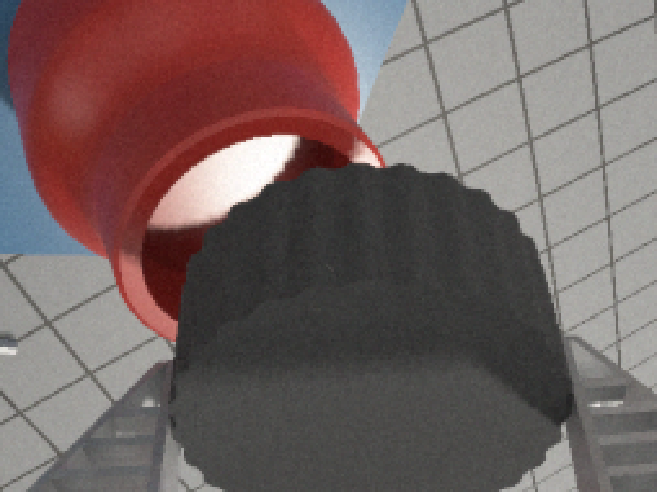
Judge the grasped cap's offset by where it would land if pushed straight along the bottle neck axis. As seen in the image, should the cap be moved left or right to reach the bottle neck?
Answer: Left
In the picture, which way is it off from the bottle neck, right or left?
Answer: right
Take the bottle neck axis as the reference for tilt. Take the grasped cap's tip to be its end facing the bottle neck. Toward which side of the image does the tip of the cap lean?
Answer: Right
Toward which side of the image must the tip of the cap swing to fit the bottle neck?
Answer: Left
